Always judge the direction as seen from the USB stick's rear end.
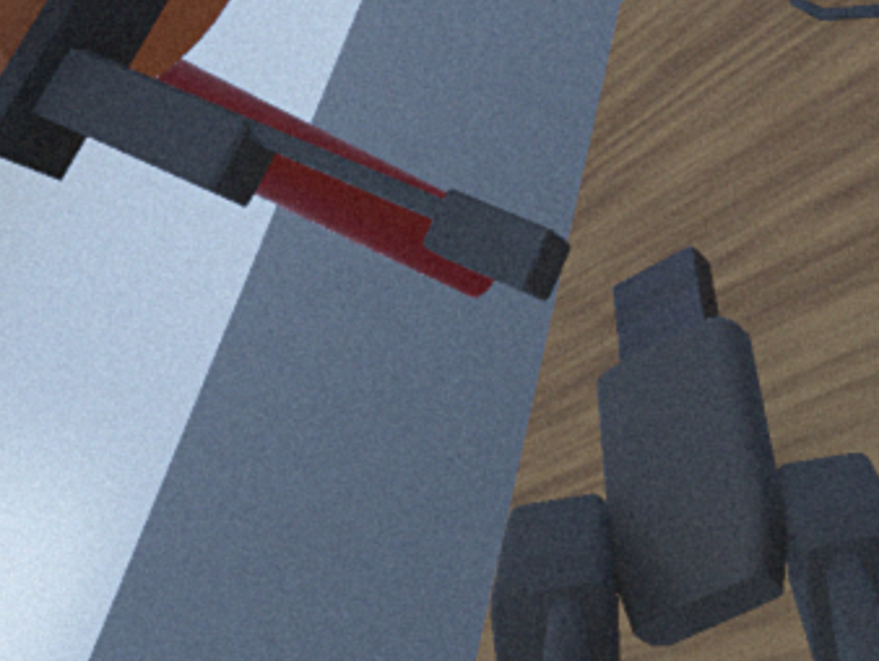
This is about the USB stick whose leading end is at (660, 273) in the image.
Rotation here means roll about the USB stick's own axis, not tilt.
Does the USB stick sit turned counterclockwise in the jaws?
yes
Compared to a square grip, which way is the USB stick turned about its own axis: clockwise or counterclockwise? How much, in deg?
29° counterclockwise
